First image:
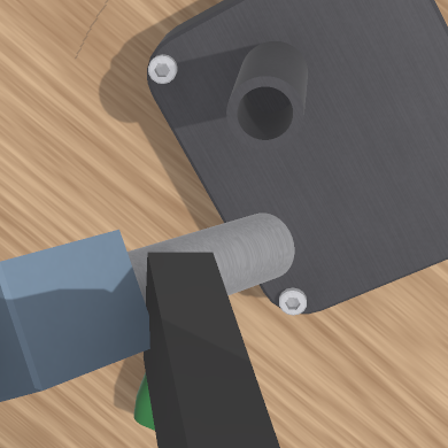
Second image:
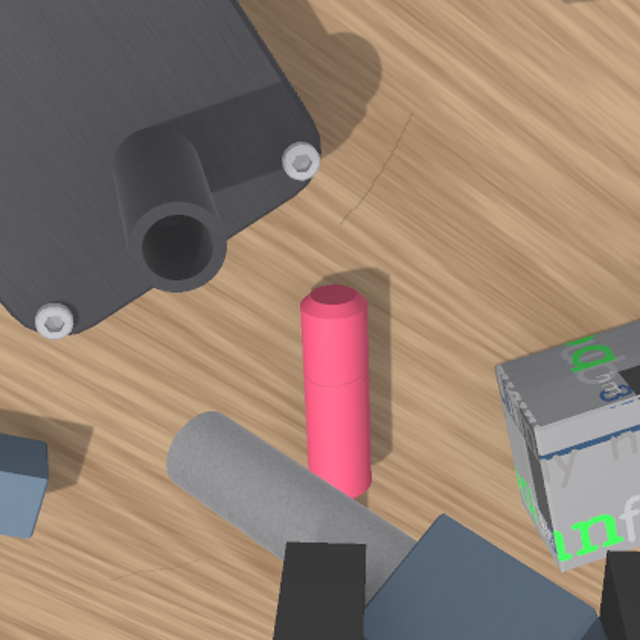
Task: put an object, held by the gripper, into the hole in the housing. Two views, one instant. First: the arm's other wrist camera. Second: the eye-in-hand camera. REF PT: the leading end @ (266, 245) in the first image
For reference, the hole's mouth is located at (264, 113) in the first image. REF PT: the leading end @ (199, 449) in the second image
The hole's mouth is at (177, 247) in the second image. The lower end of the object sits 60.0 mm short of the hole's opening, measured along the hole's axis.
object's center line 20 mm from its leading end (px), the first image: (171, 277)
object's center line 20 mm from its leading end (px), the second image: (327, 536)
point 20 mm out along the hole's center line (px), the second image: (193, 306)
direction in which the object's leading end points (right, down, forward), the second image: [-0.73, -0.42, 0.54]
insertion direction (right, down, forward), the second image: [-0.25, -0.49, 0.84]
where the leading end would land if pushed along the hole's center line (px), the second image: (150, 234)
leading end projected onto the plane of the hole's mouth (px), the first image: (284, 127)

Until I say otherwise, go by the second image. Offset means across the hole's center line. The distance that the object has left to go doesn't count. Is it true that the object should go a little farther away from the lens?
Yes

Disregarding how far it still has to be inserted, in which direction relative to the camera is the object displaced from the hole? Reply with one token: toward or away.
toward

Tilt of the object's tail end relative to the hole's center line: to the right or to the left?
right

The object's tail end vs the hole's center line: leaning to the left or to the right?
right

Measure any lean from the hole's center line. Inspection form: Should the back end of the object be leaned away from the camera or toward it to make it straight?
The back end should be leaned 11° toward the camera.

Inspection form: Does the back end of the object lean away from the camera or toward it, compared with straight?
The back end leans 11° away from the camera.

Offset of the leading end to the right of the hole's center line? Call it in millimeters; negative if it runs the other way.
-3.3

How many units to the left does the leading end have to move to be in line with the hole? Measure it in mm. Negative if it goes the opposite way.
-3.3

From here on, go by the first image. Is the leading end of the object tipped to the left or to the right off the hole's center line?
right
